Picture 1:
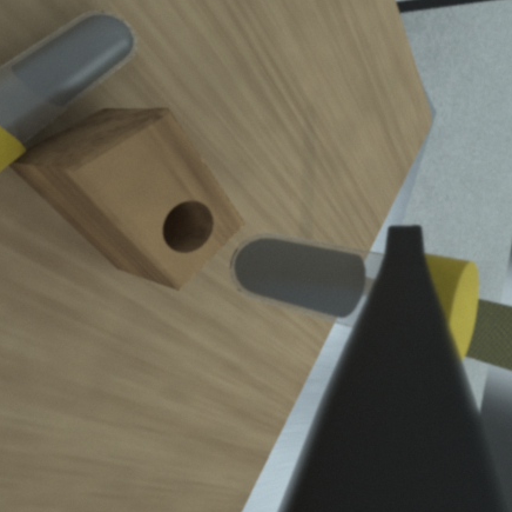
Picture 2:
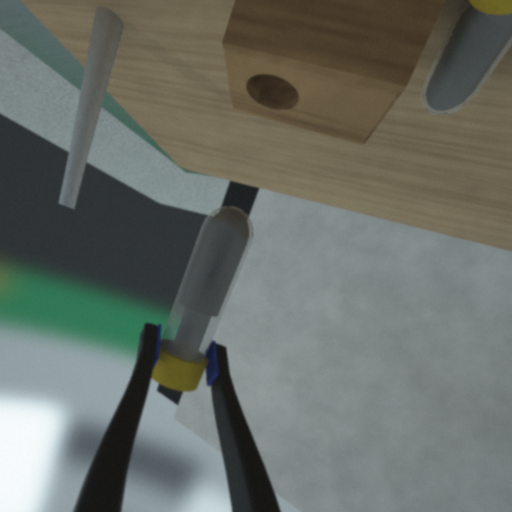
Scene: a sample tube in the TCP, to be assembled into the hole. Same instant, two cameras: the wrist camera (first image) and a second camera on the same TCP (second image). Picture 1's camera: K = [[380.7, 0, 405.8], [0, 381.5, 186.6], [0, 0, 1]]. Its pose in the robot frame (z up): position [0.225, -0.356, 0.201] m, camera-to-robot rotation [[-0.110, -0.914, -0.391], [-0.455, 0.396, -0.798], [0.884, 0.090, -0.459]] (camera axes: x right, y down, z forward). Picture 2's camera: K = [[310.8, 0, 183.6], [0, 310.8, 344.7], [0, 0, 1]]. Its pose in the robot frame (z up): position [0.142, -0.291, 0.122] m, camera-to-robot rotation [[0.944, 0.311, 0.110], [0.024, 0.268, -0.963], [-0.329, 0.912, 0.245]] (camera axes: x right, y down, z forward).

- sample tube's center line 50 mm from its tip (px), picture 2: [192, 324]
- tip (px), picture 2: [236, 208]
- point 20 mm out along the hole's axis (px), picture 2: [252, 147]
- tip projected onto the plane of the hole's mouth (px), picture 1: [160, 239]

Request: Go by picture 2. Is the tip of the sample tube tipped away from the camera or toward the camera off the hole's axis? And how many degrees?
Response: toward, 2°

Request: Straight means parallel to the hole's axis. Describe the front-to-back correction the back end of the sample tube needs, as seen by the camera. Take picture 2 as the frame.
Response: Leaning toward the camera
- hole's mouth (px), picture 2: [272, 93]
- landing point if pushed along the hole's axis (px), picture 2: [284, 77]

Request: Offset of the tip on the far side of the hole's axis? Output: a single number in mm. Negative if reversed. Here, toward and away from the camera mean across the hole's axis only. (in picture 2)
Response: -11.8

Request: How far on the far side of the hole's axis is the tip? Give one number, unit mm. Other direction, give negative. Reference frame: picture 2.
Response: -11.8
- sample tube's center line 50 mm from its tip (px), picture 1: [371, 290]
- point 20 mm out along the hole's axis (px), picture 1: [221, 233]
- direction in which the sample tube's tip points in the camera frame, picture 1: [-0.90, -0.09, 0.42]
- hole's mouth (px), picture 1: [189, 226]
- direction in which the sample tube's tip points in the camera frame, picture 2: [0.34, -0.89, -0.28]
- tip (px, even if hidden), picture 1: [242, 260]

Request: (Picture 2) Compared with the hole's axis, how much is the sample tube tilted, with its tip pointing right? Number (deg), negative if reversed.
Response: 1

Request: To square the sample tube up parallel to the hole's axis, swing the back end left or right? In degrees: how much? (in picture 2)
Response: right, 1°

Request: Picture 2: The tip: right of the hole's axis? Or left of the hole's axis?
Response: right

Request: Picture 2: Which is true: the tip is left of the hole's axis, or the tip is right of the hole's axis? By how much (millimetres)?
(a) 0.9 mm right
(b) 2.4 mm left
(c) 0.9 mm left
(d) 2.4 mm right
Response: d

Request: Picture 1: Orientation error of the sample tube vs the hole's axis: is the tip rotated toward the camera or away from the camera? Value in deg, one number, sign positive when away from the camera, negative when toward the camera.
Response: -2

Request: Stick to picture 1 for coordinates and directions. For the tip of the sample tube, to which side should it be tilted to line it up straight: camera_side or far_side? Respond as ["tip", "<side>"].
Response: ["tip", "far_side"]
